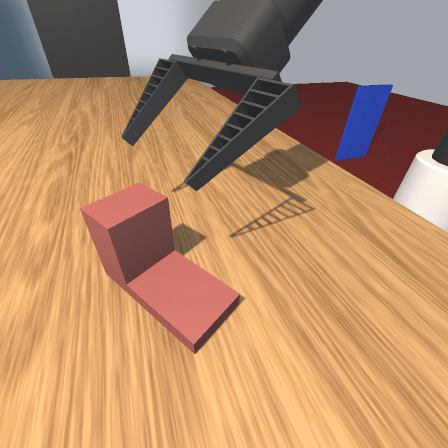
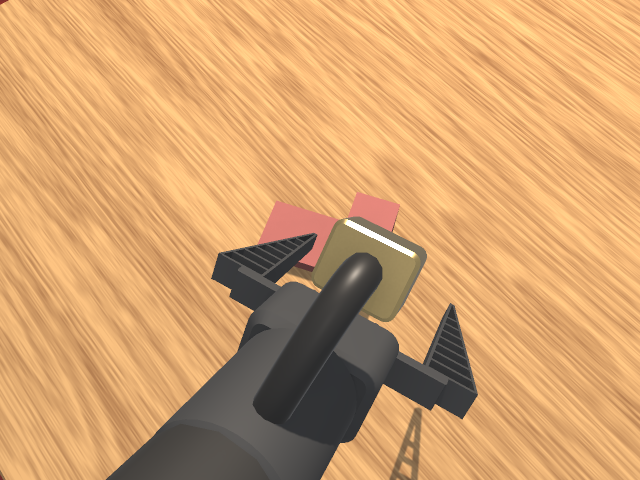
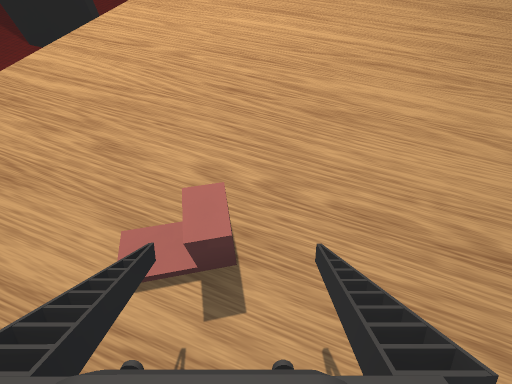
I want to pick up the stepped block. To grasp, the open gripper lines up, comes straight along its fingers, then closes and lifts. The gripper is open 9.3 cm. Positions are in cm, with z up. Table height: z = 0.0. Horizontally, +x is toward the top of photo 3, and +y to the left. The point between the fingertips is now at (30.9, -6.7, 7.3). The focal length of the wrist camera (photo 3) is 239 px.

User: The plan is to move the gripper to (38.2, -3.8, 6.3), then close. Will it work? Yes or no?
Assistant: No
